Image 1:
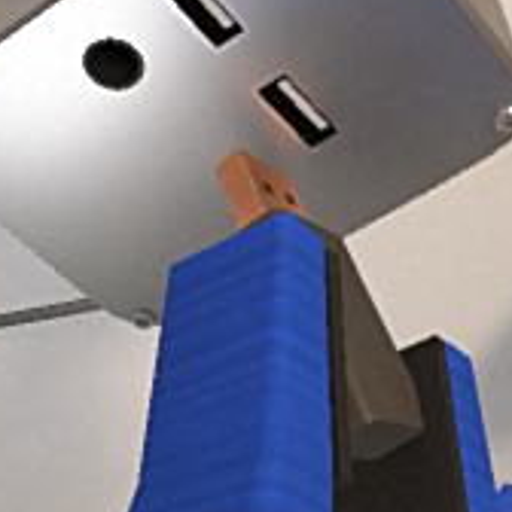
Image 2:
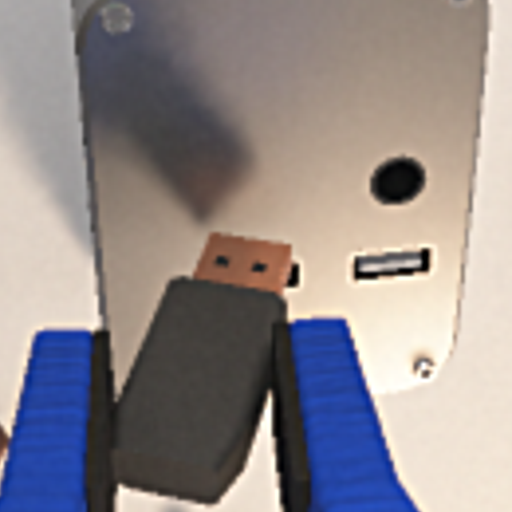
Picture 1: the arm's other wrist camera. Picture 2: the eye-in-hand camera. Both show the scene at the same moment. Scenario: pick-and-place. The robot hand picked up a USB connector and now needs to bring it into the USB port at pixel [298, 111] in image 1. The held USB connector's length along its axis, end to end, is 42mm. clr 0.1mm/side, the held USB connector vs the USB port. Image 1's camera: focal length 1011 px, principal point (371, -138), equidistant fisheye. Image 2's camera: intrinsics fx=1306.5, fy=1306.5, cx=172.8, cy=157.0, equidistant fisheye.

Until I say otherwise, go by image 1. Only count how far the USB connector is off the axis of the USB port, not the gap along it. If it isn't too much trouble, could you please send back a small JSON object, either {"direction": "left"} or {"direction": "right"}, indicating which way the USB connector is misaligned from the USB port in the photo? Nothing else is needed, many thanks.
{"direction": "left"}
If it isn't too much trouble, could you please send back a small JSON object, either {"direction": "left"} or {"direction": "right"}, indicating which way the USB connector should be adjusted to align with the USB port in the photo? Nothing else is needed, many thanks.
{"direction": "right"}
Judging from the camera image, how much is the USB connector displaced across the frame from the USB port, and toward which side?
6 mm toward the left
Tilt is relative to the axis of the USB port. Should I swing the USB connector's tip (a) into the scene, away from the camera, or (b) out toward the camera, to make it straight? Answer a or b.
a
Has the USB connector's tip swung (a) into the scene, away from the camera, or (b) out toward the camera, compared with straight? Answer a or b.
b
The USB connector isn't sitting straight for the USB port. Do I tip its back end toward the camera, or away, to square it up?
Toward
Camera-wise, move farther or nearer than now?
Nearer
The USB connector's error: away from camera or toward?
Away from the camera.
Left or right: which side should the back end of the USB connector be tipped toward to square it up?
Left
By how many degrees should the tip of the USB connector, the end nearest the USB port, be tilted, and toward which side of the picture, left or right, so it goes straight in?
20° to the right
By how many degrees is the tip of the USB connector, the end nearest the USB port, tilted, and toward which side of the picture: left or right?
20° to the left
